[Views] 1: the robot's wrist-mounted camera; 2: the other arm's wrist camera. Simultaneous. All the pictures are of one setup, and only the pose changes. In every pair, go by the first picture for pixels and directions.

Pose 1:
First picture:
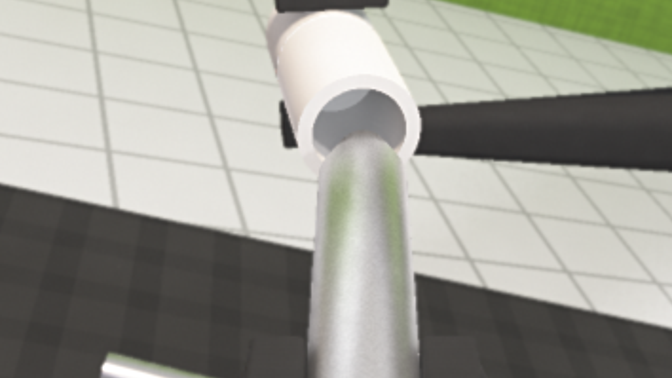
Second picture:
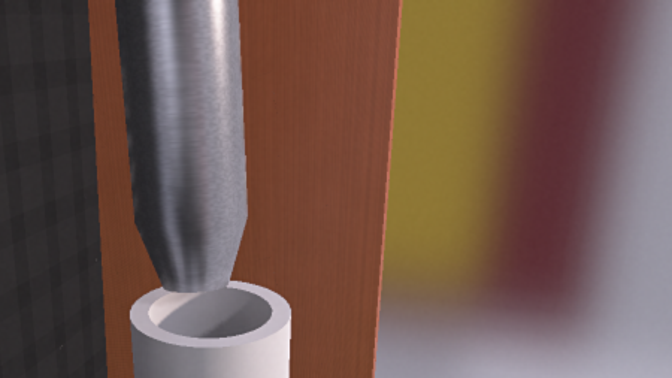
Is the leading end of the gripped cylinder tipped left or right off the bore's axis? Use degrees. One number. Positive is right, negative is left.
+11.2
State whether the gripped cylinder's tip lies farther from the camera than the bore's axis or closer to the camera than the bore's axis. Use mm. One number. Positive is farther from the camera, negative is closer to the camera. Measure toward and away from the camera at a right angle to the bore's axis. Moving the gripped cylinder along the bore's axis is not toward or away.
+1.7
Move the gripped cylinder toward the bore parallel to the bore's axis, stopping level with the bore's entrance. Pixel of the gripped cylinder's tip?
(358, 142)

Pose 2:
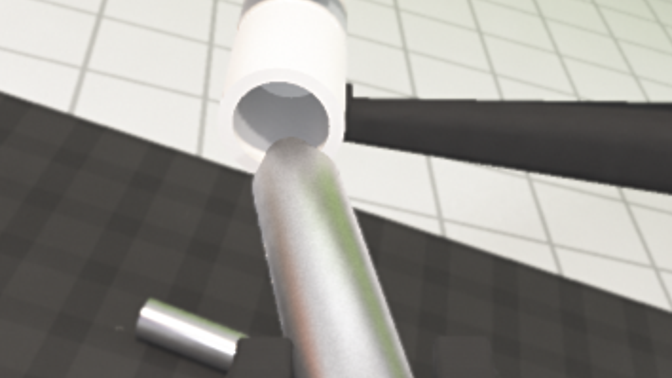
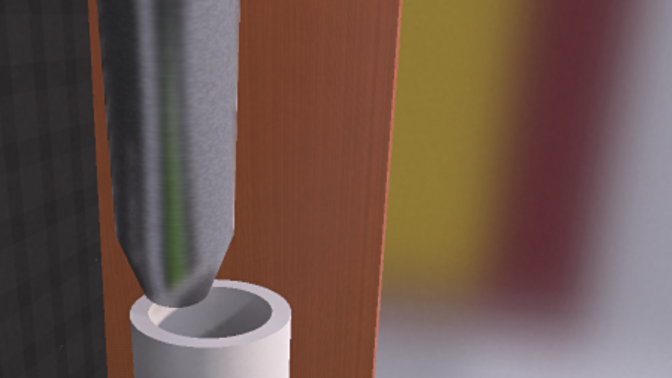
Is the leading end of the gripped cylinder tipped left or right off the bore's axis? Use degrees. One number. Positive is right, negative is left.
-11.0
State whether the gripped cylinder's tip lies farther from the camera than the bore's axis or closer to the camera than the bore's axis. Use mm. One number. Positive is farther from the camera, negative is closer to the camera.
+4.0
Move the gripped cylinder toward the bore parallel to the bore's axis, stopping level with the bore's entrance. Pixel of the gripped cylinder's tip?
(290, 148)

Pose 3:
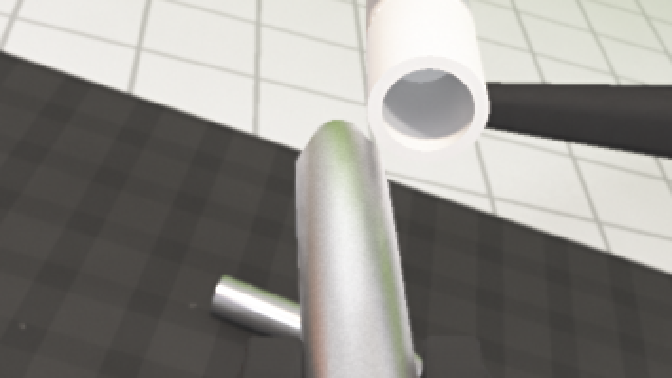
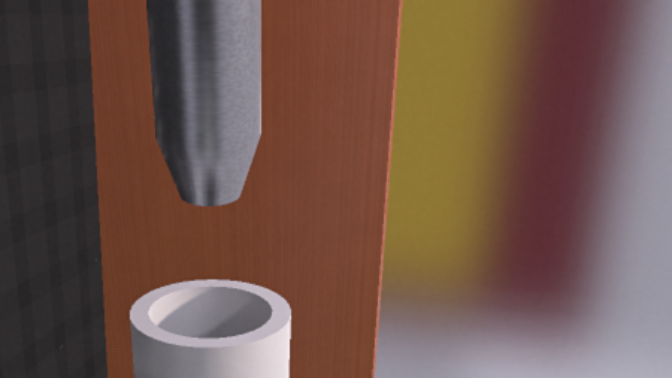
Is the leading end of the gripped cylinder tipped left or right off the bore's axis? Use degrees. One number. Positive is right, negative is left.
-3.8
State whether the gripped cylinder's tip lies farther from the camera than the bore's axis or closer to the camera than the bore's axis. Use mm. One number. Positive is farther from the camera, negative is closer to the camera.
-0.9
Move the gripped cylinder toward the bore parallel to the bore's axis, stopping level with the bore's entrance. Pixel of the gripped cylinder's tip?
(338, 109)

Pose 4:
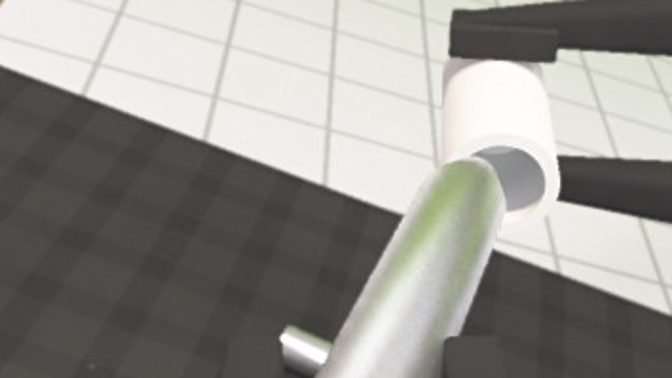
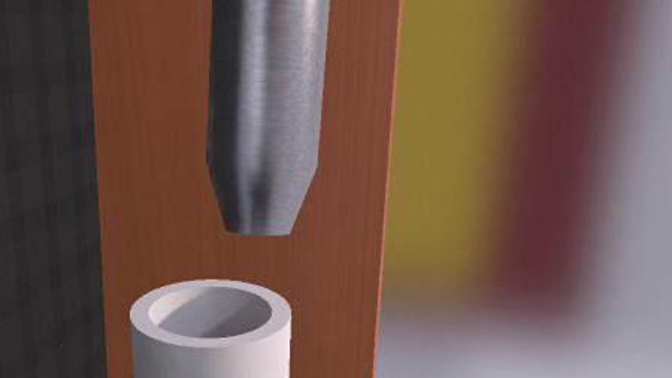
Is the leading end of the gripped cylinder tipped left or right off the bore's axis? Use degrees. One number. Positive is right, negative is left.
+12.6
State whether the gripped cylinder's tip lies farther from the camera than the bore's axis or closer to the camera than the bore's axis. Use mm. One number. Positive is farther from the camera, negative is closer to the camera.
-6.9
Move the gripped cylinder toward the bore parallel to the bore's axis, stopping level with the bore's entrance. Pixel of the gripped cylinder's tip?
(472, 153)
